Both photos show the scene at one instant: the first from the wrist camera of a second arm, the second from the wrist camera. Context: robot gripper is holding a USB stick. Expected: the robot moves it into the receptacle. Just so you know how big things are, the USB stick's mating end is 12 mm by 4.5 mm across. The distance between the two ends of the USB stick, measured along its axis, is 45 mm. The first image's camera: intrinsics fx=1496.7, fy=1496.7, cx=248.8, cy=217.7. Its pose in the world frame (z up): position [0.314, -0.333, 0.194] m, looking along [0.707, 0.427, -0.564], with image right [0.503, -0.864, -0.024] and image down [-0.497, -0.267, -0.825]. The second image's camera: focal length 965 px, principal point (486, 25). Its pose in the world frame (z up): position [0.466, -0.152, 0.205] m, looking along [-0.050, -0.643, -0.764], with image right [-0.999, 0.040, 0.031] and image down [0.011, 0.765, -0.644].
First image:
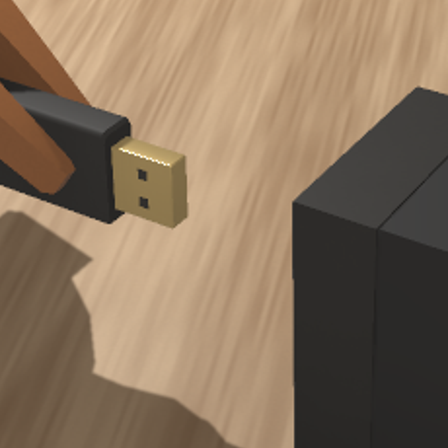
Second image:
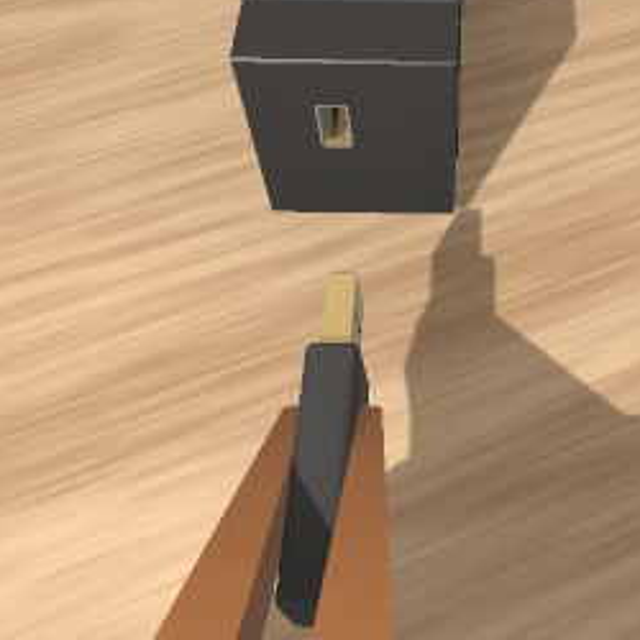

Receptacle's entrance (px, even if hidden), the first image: (363, 235)
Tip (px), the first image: (179, 192)
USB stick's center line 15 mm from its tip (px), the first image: (105, 167)
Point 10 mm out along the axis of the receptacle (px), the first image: (308, 216)
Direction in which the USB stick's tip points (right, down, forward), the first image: [0.84, 0.29, -0.45]
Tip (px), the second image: (346, 289)
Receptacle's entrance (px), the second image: (334, 126)
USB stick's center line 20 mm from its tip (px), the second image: (333, 418)
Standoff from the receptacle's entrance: 31 mm
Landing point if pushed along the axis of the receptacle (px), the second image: (362, 125)
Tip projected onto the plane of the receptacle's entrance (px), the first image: (347, 249)

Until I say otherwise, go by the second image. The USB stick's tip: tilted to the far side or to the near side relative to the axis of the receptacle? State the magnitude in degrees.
0°

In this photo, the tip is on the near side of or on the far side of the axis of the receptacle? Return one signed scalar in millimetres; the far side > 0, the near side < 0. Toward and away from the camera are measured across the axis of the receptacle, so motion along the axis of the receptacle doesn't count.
-1

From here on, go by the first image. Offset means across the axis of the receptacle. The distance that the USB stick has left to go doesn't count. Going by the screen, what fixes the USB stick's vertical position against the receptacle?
Bring it higher
